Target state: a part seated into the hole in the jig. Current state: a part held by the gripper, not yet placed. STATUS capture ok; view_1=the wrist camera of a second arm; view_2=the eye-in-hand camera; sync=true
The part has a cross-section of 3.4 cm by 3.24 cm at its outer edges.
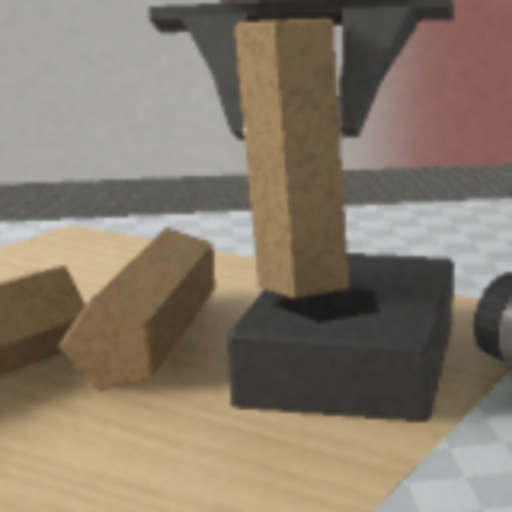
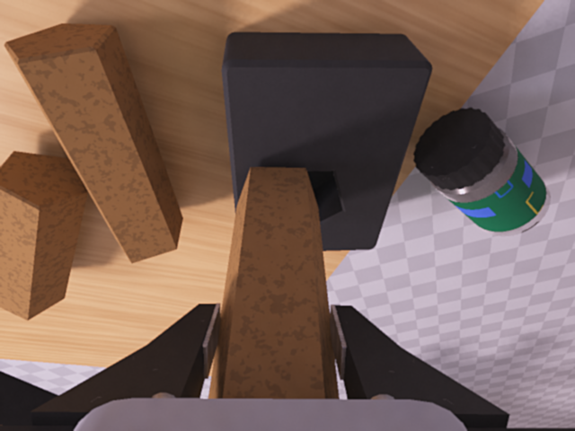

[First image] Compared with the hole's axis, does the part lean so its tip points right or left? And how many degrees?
3° right

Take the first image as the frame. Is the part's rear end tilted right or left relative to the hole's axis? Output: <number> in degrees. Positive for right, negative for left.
-3

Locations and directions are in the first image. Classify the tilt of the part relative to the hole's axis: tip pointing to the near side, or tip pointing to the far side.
near side

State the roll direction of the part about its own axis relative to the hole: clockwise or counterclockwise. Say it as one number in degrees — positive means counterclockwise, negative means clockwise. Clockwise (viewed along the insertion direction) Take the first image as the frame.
0

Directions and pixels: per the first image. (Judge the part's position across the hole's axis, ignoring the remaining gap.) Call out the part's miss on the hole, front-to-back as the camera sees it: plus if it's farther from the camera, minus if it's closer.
+9 mm

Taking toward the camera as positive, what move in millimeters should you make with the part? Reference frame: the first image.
9 mm
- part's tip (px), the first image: (306,285)
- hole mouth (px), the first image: (331,301)
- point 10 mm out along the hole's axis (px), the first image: (330,275)
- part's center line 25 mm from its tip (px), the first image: (302,219)
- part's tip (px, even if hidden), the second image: (277,195)
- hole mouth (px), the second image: (301,202)
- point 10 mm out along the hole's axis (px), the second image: (303,219)
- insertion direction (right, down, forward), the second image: [-0.06, -0.70, 0.72]
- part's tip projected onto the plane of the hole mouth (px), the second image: (277,190)
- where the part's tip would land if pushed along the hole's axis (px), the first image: (307,293)

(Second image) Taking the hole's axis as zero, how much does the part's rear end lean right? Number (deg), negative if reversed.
-3
